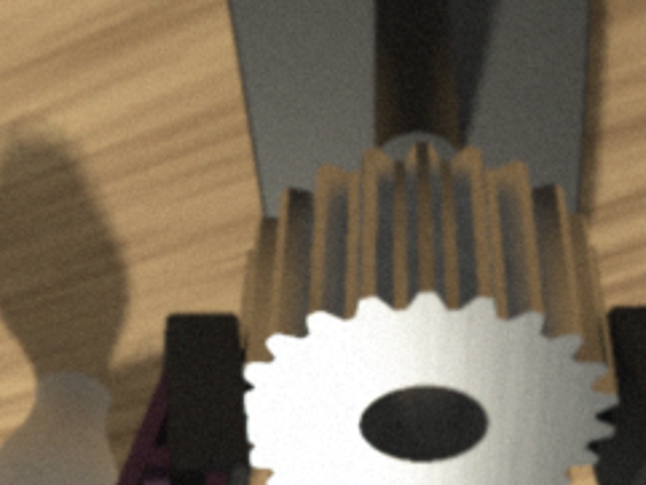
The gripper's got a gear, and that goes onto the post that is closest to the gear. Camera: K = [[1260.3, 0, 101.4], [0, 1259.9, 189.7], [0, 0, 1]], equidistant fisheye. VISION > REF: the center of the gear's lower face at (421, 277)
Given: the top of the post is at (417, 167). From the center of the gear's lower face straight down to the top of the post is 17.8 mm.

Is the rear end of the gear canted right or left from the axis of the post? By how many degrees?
Right, 0.2°

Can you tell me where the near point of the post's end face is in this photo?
(416, 133)

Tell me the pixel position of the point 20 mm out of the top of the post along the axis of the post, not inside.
(420, 300)

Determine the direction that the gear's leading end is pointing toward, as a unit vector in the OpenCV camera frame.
[0.16, -0.68, 0.71]

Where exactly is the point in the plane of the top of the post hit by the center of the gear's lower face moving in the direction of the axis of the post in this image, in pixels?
(418, 159)

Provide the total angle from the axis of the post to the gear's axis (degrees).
0.2°
